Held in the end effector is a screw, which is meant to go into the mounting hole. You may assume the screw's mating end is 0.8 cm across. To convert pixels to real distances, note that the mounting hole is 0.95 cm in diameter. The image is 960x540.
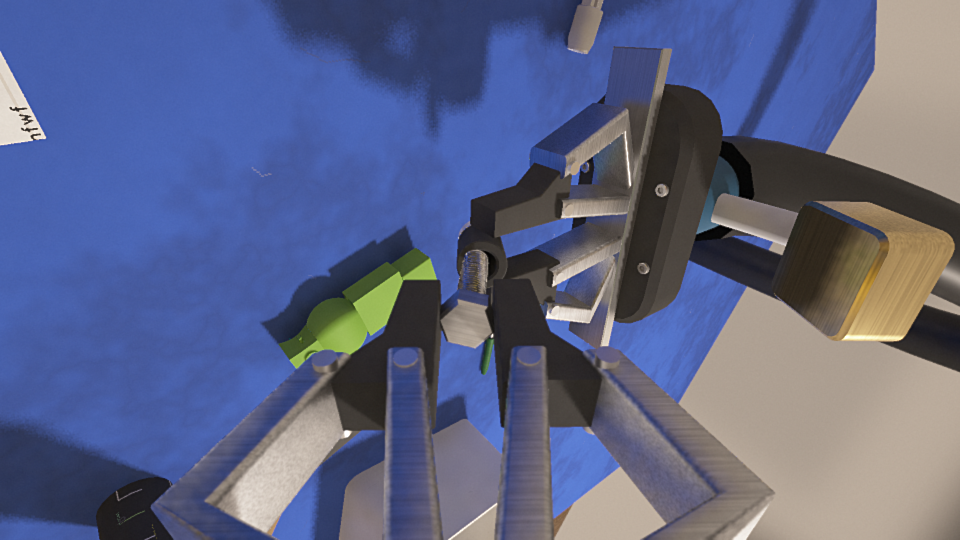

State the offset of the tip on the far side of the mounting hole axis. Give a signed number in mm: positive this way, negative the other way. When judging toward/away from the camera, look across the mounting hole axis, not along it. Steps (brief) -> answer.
Tip at (475,260), mounting hole at (482,265)
Gap along the axis ≈ 2.1 mm
Pushed straight in, it lands at (475,258)
Its miss has a component of 7.7 px to the near side
Scale that way ≈ 2.97 px/mm
Offset = 7.7 / 2.97 = 2.6 mm
Answer: -2.6
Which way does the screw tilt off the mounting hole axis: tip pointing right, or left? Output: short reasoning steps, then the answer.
Tip at (475,260)
30 mm back along its center line: (468,311)
If it were straight, that would be at (478,298)
The difference has a component of 11.3 px left
At about 4.0 px/mm, that's 11.3 / 4.0 = 2.8 mm
Its rear end leans asin(2.8 / 30) = 5° that way, so its tip points right
Answer: Right
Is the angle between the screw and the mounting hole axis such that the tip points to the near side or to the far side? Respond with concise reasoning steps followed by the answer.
Tip at (475,260)
30 mm back along its center line: (468,311)
If it were straight, that would be at (478,298)
The difference has a component of 11.8 px to the far side
At about 3.66 px/mm, that's 11.8 / 3.66 = 3.2 mm
Its rear end leans asin(3.2 / 30) = 6° that way, so its tip points to the near side
Answer: Near side
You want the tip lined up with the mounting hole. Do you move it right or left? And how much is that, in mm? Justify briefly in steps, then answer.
Tip at (475,260), mounting hole at (482,265)
Gap along the axis ≈ 2.1 mm
Pushed straight in, it lands at (475,258)
Its miss has a component of 5.7 px left
Scale that way ≈ 3.14 px/mm
Offset = 5.7 / 3.14 = 1.8 mm
Answer: 1.8 mm right
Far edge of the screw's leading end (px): (477,271)
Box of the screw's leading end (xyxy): [463, 249, 488, 271]
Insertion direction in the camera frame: [-0.03, -0.33, 0.94]
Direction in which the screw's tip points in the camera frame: [0.06, -0.44, 0.90]
